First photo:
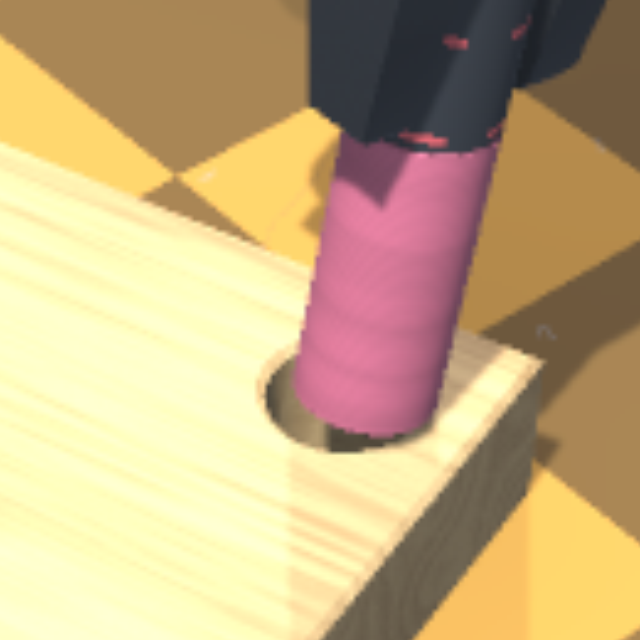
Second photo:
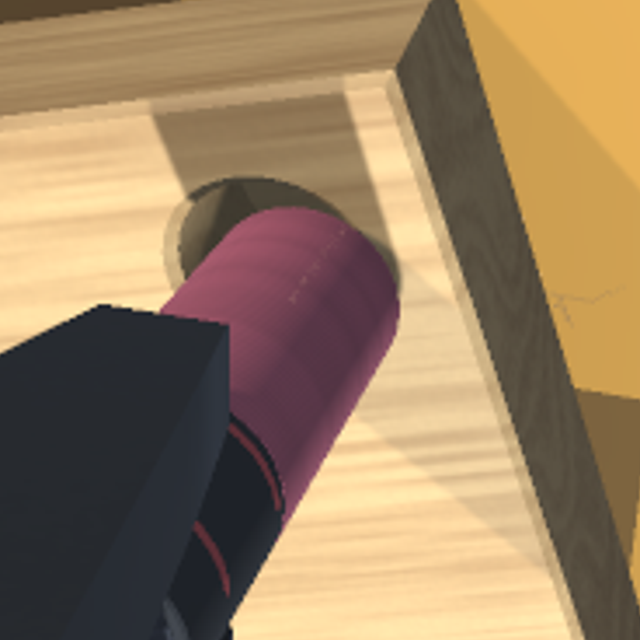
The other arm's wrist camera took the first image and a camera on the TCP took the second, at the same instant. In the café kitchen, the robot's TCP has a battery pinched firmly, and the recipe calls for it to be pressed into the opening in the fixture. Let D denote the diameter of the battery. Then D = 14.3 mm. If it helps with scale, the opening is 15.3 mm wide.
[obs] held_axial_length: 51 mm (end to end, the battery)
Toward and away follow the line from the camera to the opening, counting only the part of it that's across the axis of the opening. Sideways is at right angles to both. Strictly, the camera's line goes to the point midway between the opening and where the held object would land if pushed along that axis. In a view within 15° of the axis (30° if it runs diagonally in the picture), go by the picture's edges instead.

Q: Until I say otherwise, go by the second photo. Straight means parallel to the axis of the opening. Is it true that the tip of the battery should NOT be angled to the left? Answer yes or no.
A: no
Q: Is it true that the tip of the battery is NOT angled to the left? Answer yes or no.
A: yes
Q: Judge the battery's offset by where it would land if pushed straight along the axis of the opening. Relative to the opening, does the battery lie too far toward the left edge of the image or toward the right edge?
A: It lies too far toward the right edge.
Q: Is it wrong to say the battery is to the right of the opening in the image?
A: No
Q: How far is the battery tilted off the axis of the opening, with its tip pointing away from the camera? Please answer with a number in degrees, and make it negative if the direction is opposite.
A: 9
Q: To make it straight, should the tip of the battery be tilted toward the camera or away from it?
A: The tip should be tilted 9° toward the camera.
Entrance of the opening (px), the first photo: (342, 391)
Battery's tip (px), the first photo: (364, 392)
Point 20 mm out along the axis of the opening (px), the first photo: (350, 236)
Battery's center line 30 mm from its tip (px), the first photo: (422, 129)
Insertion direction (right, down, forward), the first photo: [0.04, 0.70, 0.71]
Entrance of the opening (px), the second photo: (275, 276)
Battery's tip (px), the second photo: (307, 295)
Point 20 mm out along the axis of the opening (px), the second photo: (194, 428)
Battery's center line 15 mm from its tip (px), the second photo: (249, 376)
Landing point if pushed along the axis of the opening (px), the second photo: (314, 281)
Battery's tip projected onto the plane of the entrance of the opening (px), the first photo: (363, 407)
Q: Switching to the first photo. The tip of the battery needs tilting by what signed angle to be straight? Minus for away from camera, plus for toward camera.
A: -7°
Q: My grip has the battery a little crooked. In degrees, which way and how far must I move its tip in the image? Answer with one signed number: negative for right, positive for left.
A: -7°
